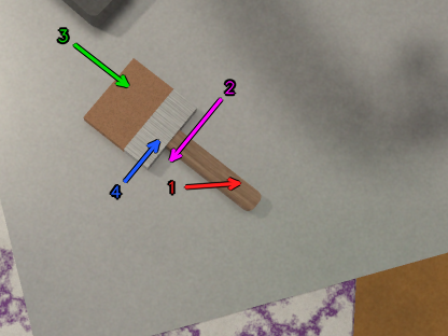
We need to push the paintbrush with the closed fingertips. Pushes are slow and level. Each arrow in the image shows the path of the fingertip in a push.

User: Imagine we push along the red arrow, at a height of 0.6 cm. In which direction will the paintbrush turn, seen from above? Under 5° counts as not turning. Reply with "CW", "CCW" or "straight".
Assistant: CCW
